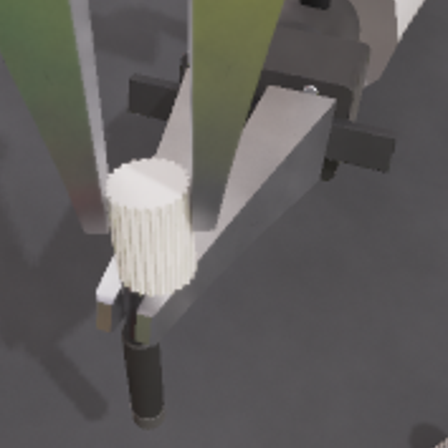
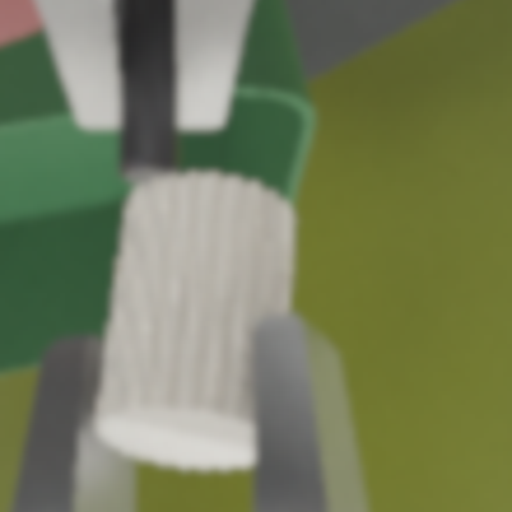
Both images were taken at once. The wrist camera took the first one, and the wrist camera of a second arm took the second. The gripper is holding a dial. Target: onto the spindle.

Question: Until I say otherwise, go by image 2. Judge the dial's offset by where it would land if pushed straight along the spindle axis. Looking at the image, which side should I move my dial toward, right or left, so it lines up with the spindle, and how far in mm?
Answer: Left, 6 mm
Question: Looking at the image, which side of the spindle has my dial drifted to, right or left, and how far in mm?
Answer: Right, 6 mm
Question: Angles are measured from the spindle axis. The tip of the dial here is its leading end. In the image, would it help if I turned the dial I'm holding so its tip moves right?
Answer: No
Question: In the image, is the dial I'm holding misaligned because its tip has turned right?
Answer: Yes
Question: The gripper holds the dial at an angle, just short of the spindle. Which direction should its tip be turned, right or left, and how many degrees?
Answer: Left, 6 degrees
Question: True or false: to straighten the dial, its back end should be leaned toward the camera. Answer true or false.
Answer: false
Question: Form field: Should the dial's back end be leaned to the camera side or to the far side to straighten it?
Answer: The back end should be leaned 7° to the far side.
